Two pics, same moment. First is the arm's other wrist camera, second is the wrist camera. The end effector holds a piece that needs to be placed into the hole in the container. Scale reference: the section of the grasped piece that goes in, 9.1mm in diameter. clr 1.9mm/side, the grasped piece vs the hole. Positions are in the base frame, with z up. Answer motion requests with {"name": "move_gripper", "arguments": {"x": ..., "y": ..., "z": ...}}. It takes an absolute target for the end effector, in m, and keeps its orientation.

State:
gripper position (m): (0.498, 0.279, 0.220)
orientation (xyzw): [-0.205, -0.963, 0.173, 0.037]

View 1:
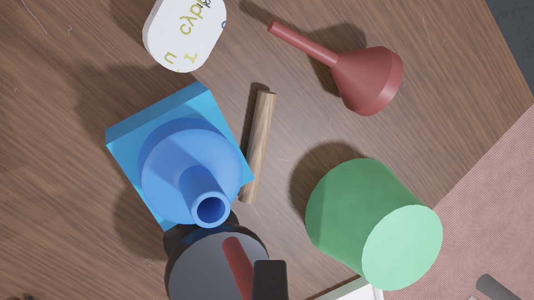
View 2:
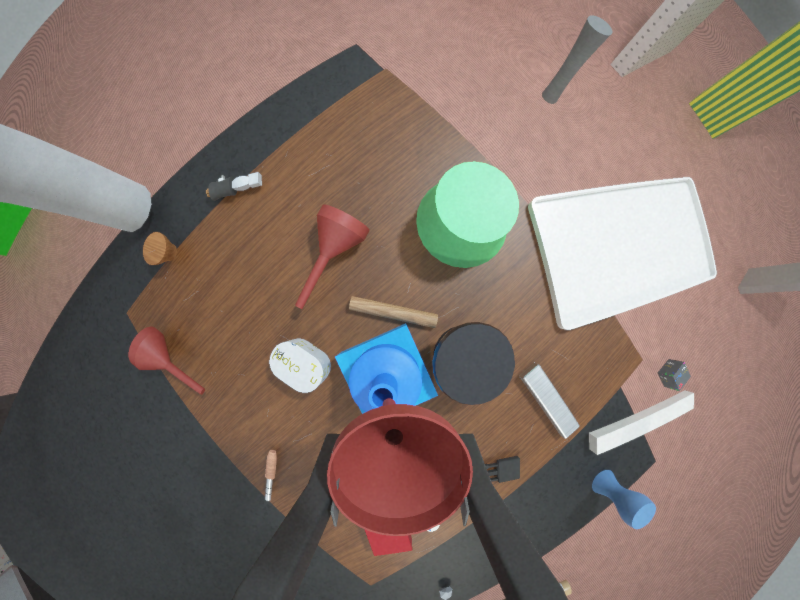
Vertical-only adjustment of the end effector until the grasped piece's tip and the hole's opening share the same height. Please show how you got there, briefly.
Now at (0.498, 0.279, 0.220)
Move by (0.000, 0.000, -0.023)
x: 0.498 + 0.000 = 0.498
y: 0.279 + 0.000 = 0.279
z: 0.220 - 0.023 = 0.197
Final answer: {"name": "move_gripper", "arguments": {"x": 0.498, "y": 0.279, "z": 0.197}}

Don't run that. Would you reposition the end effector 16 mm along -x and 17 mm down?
{"name": "move_gripper", "arguments": {"x": 0.482, "y": 0.279, "z": 0.203}}

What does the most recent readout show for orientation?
[-0.205, -0.963, 0.173, 0.037]
